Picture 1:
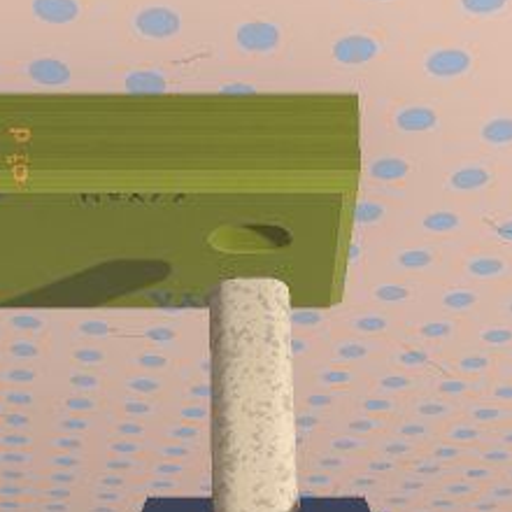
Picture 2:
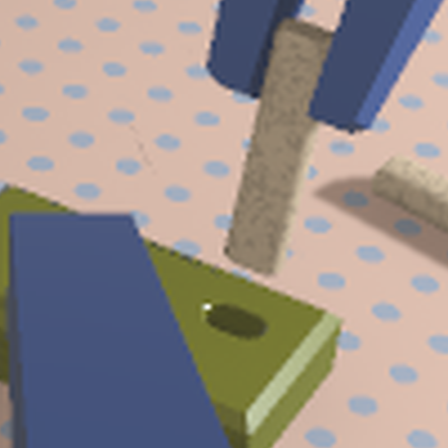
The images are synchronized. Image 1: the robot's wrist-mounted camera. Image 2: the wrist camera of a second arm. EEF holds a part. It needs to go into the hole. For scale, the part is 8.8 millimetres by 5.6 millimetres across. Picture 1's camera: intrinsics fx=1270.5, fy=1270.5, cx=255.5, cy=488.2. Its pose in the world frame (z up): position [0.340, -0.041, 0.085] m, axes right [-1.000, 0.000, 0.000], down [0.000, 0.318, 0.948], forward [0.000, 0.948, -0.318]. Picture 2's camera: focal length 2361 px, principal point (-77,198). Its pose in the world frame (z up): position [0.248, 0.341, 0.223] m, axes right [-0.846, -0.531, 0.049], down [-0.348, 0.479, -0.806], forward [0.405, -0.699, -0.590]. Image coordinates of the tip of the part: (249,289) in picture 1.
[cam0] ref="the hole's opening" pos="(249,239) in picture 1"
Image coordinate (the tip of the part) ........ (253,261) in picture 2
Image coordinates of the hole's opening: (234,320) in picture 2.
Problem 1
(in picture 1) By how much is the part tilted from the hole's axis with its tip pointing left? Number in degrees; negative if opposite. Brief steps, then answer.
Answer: Tip at (249,289)
20 mm back along its center line: (253,450)
If it were straight, that would be at (248,459)
The difference has a component of 4.6 px right
At about 9.54 px/mm, that's 4.6 / 9.54 = 0.5 mm
Its back end leans asin(0.5 / 20) = 1° that way, so its tip points left
So: 1
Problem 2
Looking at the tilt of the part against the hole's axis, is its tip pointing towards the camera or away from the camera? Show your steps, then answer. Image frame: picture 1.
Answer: Tip at (249,289)
20 mm back along its center line: (253,450)
If it were straight, that would be at (248,459)
The difference has a component of 7.8 px towards the camera
At about 3.28 px/mm, that's 7.8 / 3.28 = 2.4 mm
Its back end leans asin(2.4 / 20) = 7° that way, so its tip points away from the camera
So: Away
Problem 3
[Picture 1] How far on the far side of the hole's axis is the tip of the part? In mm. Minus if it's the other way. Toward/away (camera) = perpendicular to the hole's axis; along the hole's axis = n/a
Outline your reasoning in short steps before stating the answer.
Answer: Picture 1: tip at (249,289), hole at (249,239)
Picture 2: tip at (253,261), hole at (234,320)
Let g be the gap along the axis, d the offset away from picture 1's camera, and s the offset to the right in picture 1
s ≈ -0.1 mm
In picture 1 it looks 5.5 mm out along the axis: 0.87 g + 0.49 d = 5.5
In picture 2 it looks 8.7 mm out along the axis: 0.79 g - 0.58 d - 0.22 s = 8.7
Solving: g = 8.3 mm, d = -3.6 mm
So: -3.6
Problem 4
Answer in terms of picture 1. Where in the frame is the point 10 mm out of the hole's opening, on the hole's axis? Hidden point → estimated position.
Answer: (249,317)
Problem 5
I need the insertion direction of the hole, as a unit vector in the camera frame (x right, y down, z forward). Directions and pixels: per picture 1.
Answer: [0.00, -0.95, 0.32]
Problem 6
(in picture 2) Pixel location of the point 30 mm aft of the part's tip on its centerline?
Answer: (298,77)
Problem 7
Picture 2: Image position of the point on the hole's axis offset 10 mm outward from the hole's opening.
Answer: (243,265)
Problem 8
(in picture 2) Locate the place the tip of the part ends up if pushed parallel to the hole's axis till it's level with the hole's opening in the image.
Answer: (245,307)
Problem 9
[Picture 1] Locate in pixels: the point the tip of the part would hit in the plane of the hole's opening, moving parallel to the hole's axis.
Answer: (249,223)
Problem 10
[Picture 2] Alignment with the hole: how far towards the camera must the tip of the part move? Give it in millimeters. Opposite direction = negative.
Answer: 3.4
